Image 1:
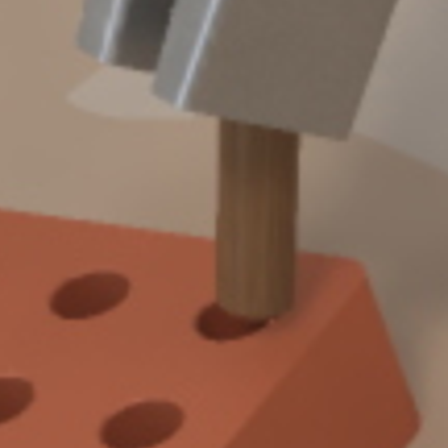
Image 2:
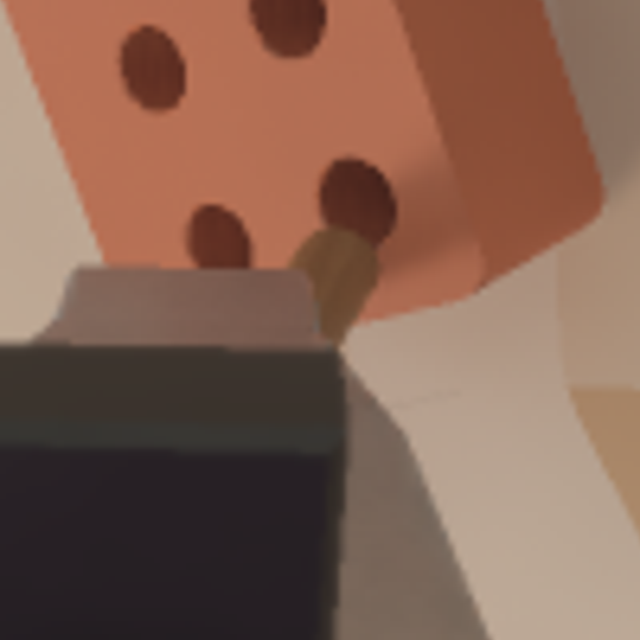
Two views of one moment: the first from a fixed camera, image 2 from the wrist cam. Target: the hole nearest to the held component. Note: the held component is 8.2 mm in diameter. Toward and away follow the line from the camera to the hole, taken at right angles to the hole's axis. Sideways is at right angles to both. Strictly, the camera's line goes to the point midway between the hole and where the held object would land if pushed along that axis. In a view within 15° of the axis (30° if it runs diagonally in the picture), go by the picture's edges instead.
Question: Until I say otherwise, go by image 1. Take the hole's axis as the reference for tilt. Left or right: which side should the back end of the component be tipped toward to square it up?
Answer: Left
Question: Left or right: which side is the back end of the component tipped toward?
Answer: Right
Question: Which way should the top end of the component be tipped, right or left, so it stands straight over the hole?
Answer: It should be tipped left.
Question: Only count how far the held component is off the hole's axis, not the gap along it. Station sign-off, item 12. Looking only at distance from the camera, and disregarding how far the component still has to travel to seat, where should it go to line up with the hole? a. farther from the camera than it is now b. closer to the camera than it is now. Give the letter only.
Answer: a
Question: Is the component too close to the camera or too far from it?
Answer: Too close
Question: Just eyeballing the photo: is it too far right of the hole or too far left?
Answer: It's too far right.
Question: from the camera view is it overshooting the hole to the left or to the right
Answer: to the right
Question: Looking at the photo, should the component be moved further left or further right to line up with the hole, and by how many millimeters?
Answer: Further left, 2.1 mm
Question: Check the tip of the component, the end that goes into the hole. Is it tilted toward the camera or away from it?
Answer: Toward the camera
